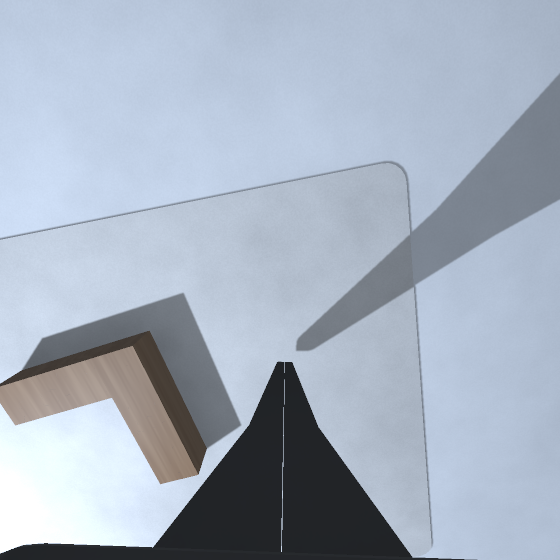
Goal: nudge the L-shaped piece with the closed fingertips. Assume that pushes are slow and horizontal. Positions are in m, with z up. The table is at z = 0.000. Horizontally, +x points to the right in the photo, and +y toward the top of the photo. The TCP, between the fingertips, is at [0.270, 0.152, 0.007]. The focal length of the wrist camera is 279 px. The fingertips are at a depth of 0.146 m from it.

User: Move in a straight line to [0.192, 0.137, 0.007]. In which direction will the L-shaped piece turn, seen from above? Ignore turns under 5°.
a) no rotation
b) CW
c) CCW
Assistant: a

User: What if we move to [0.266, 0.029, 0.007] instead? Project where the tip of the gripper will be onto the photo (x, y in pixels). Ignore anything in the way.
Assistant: [278, 537]

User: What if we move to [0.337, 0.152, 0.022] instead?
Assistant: [428, 386]

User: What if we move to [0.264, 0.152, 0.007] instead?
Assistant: [273, 366]

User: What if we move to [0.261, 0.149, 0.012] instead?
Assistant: [267, 376]
